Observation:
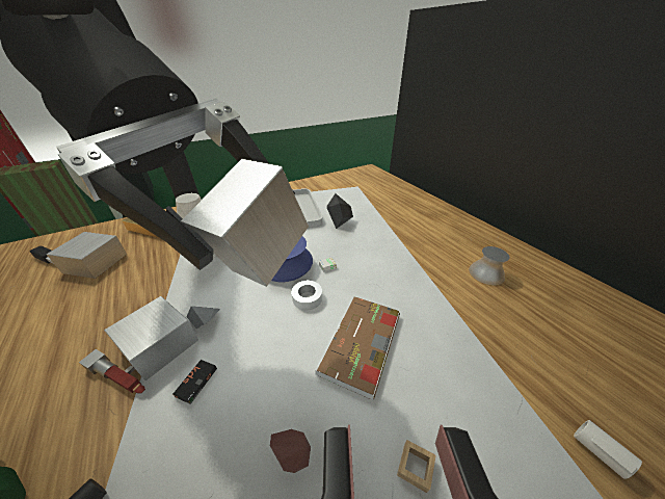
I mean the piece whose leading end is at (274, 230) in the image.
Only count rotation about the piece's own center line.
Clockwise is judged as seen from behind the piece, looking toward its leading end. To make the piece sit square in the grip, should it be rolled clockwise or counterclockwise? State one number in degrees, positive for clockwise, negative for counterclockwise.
-15
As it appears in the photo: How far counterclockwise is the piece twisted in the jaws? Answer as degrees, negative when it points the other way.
+15
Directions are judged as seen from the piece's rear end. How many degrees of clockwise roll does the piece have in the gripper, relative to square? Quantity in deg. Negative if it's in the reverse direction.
+15
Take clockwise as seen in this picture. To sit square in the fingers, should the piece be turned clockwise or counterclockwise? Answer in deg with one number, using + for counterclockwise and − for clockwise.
-15
